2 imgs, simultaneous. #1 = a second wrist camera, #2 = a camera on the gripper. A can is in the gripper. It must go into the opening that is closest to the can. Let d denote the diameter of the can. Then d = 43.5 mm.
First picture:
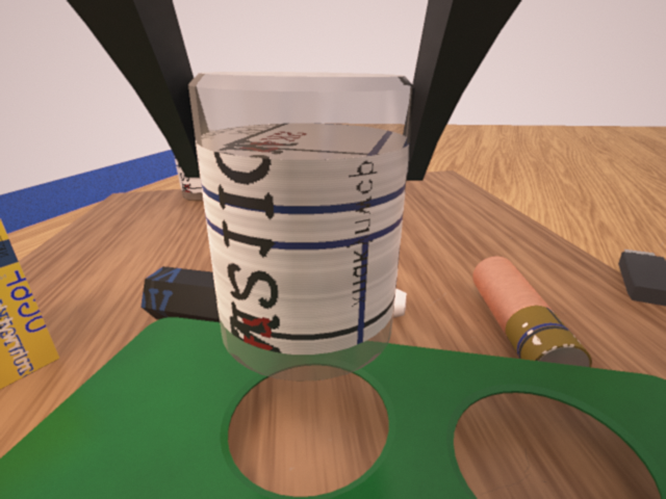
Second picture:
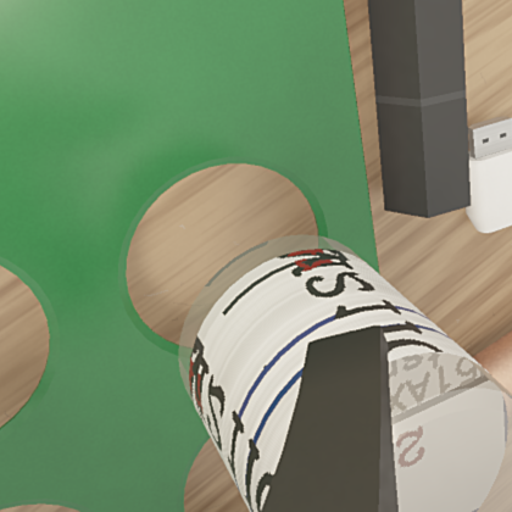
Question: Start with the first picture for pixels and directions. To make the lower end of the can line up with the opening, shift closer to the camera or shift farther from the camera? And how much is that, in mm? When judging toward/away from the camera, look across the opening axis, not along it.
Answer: Farther, 0.8 mm
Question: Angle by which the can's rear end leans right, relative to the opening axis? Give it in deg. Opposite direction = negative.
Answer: 3
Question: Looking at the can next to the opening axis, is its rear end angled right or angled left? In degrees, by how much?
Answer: Right, 3°
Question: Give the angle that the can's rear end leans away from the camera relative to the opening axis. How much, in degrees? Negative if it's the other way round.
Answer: -1
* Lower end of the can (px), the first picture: (307, 326)
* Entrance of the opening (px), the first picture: (308, 415)
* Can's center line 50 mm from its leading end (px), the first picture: (304, 129)
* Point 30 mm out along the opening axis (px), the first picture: (300, 334)
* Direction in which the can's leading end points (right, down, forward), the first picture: [-0.01, 0.90, 0.43]
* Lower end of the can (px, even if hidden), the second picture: (280, 328)
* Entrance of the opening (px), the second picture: (229, 260)
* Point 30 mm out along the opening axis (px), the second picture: (274, 313)
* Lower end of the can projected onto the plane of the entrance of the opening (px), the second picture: (230, 268)
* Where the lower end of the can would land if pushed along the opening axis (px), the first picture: (315, 416)
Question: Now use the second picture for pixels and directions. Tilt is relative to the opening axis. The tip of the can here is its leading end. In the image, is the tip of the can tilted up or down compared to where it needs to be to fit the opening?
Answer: up
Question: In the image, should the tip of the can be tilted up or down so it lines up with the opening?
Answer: down
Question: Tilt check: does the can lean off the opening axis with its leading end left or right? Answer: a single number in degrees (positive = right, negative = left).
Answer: -1
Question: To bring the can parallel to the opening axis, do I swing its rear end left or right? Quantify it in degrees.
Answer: Left, 1°
